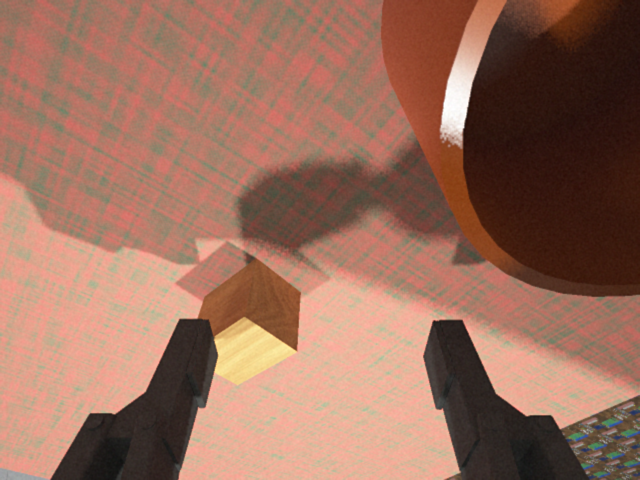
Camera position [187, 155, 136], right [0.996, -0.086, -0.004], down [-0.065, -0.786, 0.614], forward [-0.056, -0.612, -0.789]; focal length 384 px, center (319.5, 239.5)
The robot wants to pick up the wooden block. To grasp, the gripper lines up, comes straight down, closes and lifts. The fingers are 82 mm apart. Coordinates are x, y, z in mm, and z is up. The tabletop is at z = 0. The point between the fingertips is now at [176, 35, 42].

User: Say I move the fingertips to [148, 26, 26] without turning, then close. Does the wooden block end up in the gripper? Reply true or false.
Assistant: true

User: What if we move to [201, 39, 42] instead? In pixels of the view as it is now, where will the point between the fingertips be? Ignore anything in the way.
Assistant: [385, 327]

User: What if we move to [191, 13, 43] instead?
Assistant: [361, 372]

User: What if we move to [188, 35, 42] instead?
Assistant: [352, 336]
